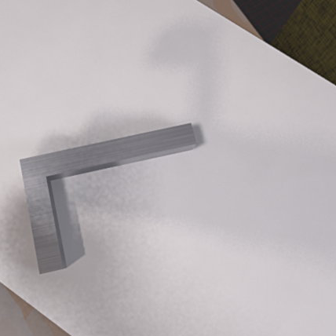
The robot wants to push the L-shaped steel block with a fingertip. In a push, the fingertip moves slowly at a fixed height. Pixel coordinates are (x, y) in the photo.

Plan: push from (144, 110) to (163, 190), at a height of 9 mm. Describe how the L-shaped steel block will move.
It slides, and turns clockwise by about 40° (seen from above).
